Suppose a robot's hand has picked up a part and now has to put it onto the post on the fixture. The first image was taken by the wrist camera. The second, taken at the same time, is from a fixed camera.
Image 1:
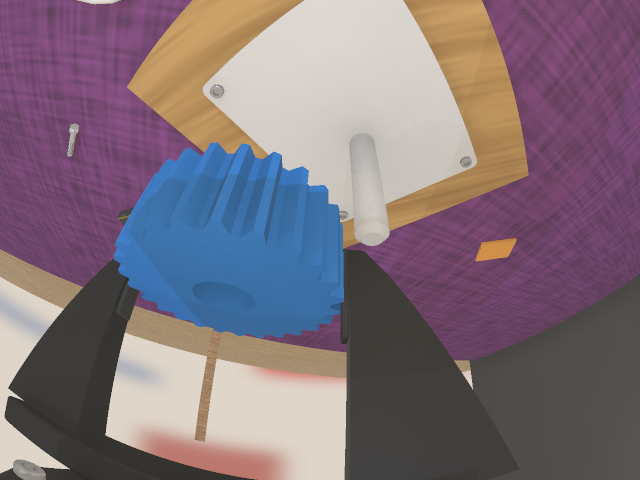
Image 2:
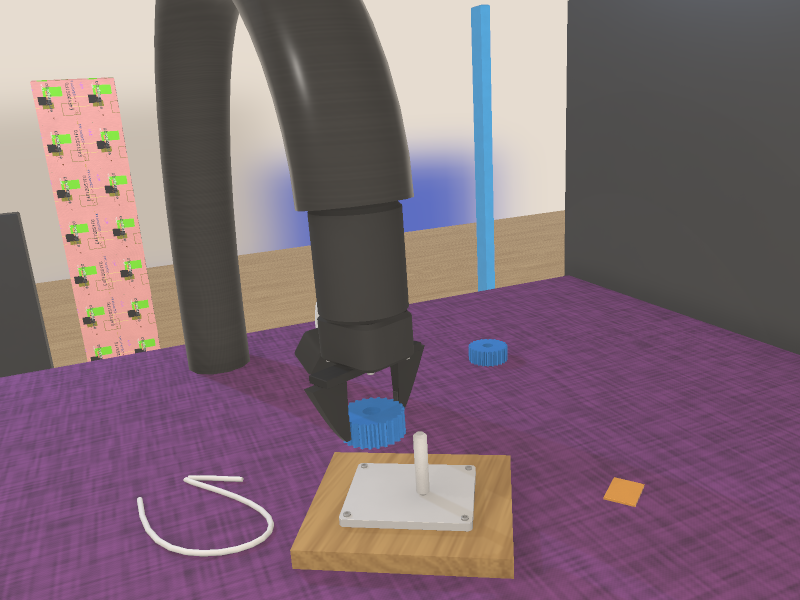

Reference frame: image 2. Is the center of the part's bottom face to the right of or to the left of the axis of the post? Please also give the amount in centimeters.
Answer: 3.3 cm left
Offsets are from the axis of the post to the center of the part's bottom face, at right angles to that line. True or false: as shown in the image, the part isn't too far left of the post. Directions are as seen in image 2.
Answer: False
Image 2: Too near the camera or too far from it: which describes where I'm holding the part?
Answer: Too near the camera.
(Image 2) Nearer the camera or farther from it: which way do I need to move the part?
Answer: Farther from it.
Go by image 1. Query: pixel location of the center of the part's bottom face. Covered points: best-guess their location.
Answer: (240, 228)
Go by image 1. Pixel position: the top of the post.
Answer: (372, 239)
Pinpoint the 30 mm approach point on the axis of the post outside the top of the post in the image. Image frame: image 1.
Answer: (379, 343)
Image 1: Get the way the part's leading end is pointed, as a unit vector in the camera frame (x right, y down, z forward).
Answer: [0.04, -0.78, 0.62]
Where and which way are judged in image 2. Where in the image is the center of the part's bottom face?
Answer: (373, 433)
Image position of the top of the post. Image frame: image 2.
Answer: (419, 433)
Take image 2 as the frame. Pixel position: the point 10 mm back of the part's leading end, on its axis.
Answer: (372, 420)
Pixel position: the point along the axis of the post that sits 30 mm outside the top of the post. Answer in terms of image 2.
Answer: (417, 396)
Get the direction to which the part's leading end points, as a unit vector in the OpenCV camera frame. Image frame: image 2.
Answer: [0.07, 0.96, 0.27]
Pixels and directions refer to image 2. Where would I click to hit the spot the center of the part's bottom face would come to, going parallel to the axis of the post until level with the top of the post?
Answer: (374, 444)
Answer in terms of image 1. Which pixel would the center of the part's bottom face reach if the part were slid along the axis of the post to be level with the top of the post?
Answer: (248, 200)
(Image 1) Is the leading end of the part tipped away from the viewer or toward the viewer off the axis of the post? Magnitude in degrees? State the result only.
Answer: 1 degree away
